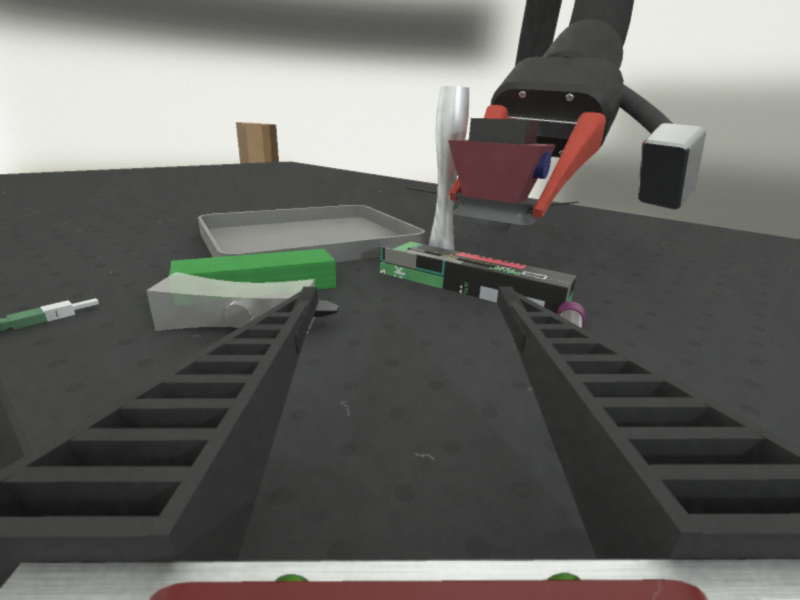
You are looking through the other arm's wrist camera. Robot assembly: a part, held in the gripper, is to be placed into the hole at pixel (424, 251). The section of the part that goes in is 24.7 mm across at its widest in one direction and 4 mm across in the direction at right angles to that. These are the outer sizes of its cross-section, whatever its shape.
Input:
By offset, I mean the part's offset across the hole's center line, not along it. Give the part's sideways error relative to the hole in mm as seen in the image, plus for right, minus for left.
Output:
+43 mm
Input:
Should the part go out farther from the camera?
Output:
No
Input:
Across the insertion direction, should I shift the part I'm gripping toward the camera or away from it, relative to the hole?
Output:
I should shift it toward the camera.
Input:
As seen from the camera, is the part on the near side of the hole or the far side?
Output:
far
